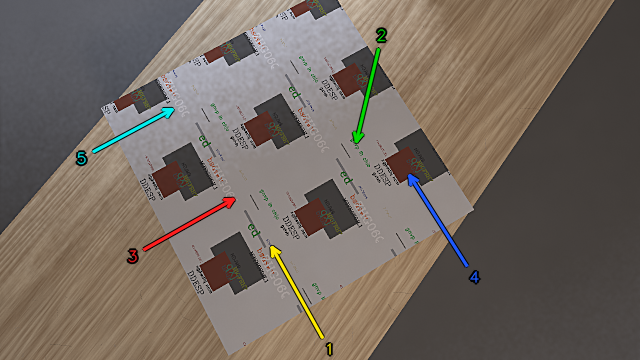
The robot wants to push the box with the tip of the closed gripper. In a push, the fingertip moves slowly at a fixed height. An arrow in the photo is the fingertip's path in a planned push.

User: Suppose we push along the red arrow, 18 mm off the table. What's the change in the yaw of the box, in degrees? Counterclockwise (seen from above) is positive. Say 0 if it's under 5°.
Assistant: 0

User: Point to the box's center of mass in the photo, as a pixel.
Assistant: (285, 167)
